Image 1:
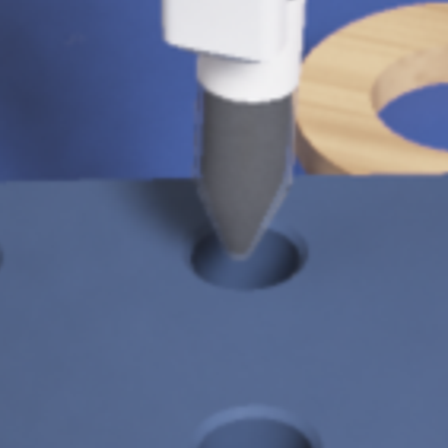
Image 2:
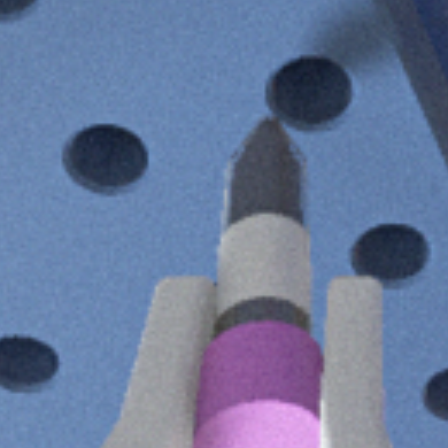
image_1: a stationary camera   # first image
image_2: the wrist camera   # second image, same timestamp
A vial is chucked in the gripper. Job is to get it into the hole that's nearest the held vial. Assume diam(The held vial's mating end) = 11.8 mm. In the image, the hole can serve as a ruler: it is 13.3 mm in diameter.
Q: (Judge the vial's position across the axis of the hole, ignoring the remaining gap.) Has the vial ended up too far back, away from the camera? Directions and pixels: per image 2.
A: Yes

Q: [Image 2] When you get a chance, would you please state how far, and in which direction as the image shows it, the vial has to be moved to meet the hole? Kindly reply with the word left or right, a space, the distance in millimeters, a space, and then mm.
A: right 6.3 mm

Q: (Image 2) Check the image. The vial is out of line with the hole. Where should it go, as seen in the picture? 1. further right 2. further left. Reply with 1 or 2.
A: 1

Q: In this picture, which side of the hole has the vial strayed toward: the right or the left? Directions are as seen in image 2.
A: It has strayed toward the left.

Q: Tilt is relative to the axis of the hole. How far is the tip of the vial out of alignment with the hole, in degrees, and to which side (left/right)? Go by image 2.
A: 5.7 degrees, left

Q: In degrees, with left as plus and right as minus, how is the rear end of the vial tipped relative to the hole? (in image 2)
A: -5.7°

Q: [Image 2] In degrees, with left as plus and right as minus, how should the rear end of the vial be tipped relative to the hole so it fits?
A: +5.7°
